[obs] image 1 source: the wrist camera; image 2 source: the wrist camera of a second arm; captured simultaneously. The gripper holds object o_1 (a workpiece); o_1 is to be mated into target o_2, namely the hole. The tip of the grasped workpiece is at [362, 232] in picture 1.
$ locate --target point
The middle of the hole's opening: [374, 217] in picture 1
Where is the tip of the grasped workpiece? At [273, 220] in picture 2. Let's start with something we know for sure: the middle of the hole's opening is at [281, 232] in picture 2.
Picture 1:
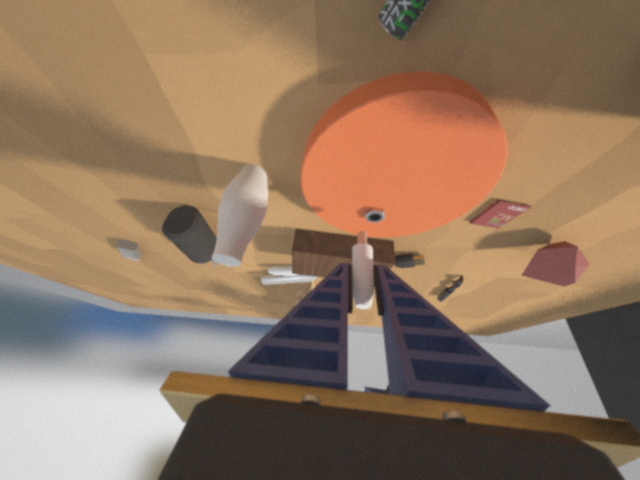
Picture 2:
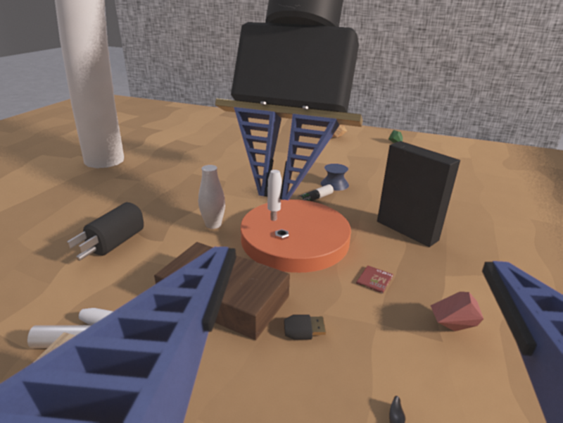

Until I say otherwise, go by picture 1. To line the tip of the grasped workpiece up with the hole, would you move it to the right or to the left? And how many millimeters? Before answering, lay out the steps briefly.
Tip at [362, 232], hole at [374, 217]
Gap along the axis ≈ 11.1 mm
Pushed straight in, it lands at [361, 217]
Its miss has a component of 13.0 px to the left
Scale that way ≈ 1.69 px/mm
Offset = 13.0 / 1.69 = 7.7 mm
=> right, 7.7 mm
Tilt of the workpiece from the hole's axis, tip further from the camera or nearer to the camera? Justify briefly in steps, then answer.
If it were straight, the workpiece would be seen about 58° from end-on
It's seen about 54° from end-on
Its rear end leans 58 - 54 = 4° nearer to the camera, so its tip points further from the camera
=> further
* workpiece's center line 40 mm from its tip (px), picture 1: [362, 299]
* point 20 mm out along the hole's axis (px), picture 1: [376, 246]
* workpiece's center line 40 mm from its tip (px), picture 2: [275, 175]
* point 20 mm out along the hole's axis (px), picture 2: [282, 212]
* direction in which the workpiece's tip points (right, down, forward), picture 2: [-0.04, 0.89, 0.45]
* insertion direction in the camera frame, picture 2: [-0.02, 0.87, 0.50]
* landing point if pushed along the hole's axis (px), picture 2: [273, 231]
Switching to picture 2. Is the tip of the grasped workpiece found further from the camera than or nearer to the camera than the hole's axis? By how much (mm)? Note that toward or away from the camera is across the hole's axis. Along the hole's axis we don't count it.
further, 2.3 mm
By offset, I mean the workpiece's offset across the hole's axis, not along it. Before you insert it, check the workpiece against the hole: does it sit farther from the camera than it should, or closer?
Farther
